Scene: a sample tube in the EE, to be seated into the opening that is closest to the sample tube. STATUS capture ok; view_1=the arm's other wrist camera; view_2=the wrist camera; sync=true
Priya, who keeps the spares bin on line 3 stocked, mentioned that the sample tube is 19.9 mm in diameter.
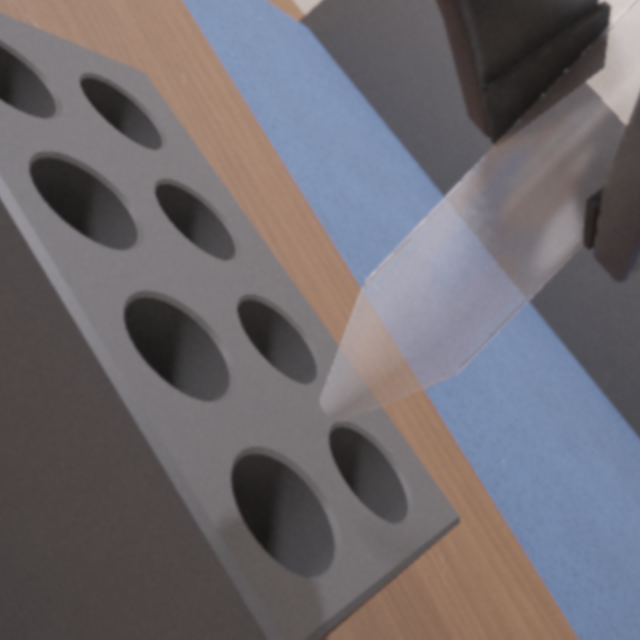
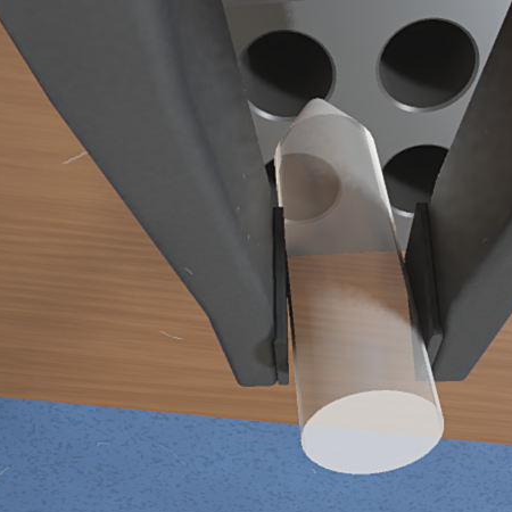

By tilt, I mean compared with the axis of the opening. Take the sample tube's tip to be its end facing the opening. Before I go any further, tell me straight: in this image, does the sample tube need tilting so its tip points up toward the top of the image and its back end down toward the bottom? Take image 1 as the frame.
Yes
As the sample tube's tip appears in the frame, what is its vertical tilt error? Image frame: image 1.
Tip tilted down
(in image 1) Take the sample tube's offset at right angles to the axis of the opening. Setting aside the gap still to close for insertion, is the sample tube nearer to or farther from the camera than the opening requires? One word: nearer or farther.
farther
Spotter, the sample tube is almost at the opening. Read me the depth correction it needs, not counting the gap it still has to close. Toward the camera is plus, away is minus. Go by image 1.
+0.6 mm
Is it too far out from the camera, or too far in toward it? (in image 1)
Too far out from the camera, 0.6 mm.
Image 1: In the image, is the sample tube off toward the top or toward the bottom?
Top
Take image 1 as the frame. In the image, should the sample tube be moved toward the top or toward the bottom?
Bottom
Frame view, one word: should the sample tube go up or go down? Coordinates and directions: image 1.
down
